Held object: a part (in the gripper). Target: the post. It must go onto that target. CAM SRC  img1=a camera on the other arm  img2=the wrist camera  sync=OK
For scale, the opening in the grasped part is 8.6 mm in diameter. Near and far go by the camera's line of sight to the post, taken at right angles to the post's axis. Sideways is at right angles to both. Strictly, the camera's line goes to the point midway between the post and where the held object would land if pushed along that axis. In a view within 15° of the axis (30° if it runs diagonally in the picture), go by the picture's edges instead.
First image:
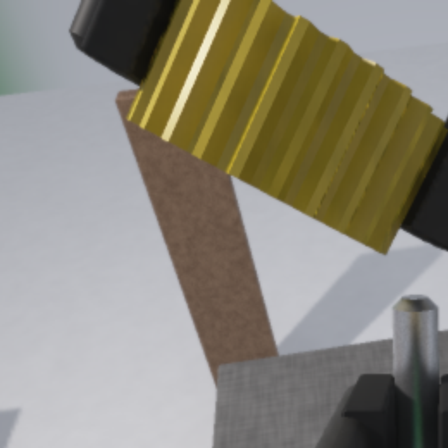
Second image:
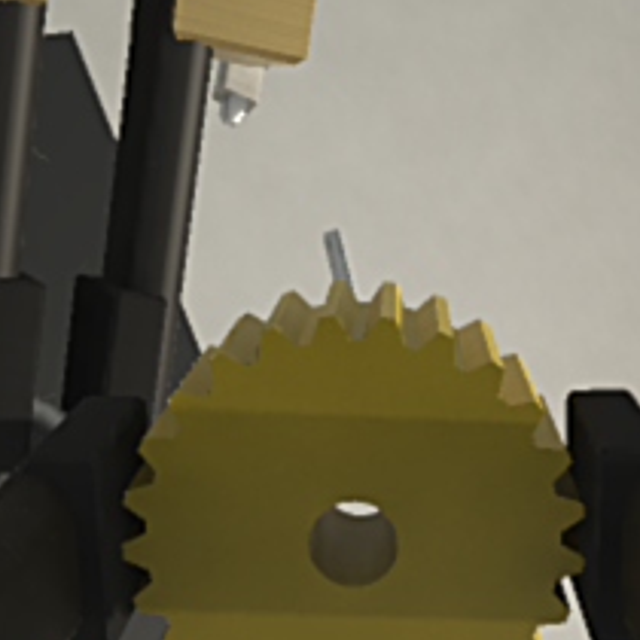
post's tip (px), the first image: x=414, y=297
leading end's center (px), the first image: x=264, y=191
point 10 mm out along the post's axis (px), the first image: x=413, y=238
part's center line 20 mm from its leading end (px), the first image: x=317, y=75
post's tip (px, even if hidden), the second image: x=100, y=472
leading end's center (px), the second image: x=360, y=478
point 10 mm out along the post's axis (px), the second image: x=127, y=490
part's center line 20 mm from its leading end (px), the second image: x=354, y=537
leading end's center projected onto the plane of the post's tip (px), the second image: x=292, y=448
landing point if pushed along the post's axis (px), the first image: x=273, y=302
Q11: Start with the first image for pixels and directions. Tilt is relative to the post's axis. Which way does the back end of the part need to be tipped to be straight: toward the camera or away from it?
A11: The back end needs to be tipped toward the camera.
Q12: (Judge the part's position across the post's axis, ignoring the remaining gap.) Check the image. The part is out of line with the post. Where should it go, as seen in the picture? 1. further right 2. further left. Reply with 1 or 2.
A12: 1
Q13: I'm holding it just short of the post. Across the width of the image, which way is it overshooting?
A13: To the left.
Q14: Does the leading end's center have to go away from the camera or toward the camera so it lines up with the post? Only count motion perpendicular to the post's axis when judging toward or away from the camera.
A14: away
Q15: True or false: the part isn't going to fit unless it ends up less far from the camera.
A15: False
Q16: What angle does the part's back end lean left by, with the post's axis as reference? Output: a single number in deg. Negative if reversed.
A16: -29
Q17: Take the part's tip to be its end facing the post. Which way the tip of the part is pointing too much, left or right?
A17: It points too much to the left.
